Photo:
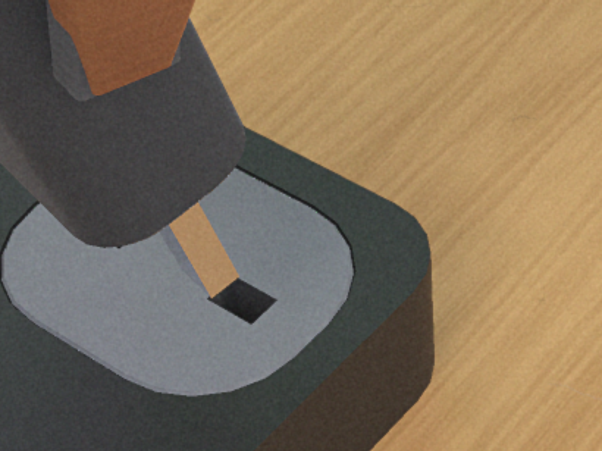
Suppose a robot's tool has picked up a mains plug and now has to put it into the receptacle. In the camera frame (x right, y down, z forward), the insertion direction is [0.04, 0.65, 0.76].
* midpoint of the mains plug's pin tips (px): (162, 230)
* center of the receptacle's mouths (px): (175, 261)
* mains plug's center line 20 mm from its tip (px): (92, 111)
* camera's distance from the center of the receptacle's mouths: 22.3 cm
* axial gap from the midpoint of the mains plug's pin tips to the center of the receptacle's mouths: 13.1 mm
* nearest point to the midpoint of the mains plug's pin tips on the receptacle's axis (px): (161, 186)
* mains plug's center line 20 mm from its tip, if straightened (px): (136, 100)
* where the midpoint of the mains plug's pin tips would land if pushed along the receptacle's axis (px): (177, 305)
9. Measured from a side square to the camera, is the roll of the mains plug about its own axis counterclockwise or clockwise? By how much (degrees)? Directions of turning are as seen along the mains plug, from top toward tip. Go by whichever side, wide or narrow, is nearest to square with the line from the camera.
11° counterclockwise
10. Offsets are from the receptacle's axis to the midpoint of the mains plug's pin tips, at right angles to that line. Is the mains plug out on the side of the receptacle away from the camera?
No
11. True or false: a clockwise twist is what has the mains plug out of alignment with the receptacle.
True
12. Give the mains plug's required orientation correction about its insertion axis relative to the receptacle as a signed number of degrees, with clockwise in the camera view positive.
-15°
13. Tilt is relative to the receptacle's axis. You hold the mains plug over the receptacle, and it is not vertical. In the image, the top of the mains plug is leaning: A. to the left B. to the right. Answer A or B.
A
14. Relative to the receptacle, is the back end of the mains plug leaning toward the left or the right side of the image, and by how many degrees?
Toward the left side, 14 degrees
